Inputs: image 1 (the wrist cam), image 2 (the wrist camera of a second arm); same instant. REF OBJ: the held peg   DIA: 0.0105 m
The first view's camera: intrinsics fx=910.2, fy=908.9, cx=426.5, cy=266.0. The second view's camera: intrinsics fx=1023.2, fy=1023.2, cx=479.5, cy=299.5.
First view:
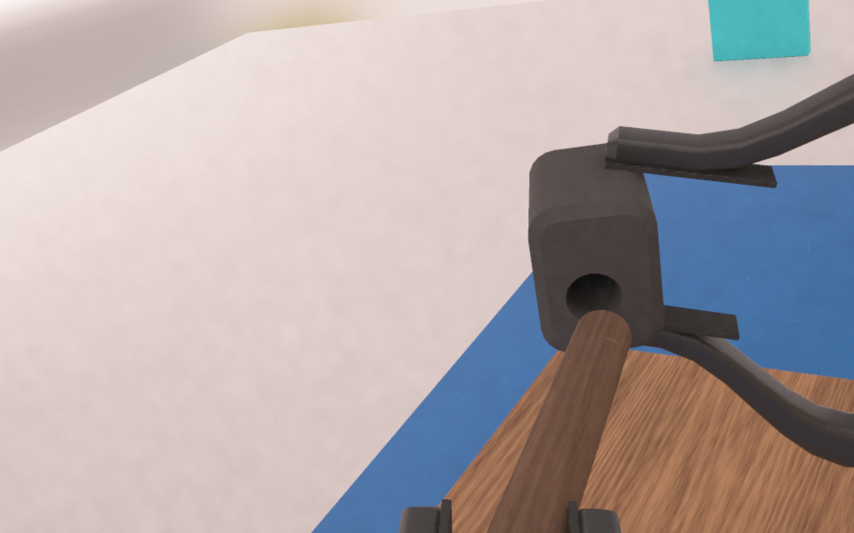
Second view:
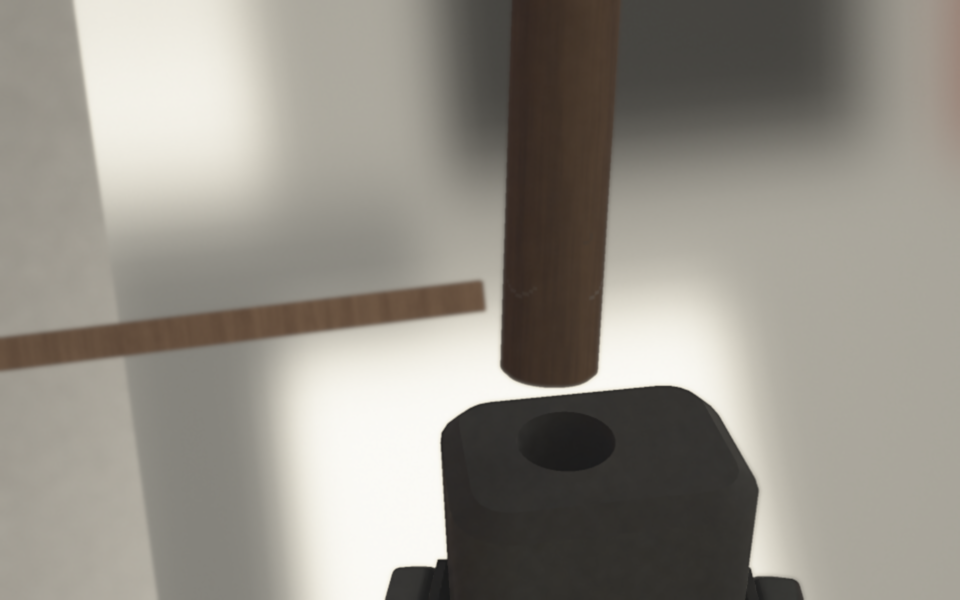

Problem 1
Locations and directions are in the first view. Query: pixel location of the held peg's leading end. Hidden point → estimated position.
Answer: [604, 333]

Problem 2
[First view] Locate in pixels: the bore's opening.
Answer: [594, 298]

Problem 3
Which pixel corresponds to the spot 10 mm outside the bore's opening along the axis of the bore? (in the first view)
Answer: [596, 324]

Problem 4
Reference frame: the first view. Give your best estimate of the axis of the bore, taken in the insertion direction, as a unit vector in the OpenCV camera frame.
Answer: [0.11, -0.46, 0.88]

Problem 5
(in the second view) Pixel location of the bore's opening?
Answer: [565, 440]

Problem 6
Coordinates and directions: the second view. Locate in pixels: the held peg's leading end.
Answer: [548, 373]

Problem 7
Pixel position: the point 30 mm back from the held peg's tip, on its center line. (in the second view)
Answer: [562, 86]

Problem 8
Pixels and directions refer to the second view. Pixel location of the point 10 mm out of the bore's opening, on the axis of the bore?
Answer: [566, 365]

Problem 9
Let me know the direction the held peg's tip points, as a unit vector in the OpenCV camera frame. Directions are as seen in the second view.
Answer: [-0.03, 0.96, 0.27]

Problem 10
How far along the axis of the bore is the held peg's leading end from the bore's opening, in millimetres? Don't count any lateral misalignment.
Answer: 9.9 mm

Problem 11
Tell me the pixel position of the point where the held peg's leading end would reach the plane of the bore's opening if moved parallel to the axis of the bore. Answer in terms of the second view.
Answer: [548, 448]

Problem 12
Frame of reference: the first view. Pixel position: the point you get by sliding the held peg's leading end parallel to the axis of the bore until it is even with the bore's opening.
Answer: [600, 307]

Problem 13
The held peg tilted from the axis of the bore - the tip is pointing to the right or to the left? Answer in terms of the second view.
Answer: Left

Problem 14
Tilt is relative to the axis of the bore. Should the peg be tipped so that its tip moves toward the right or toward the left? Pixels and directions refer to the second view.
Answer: Its tip should move toward the right.

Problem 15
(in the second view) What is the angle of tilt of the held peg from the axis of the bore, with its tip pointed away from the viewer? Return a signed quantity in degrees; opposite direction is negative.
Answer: -14

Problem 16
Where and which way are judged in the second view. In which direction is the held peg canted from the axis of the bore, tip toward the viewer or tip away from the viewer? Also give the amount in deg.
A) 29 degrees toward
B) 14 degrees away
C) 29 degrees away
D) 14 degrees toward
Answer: D

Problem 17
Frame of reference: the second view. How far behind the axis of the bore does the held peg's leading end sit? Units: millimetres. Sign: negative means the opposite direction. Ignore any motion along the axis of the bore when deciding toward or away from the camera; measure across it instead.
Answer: -1.5

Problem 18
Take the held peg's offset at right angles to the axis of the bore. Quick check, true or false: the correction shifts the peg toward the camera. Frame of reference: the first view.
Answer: True

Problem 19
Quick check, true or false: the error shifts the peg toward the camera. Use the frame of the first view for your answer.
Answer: False
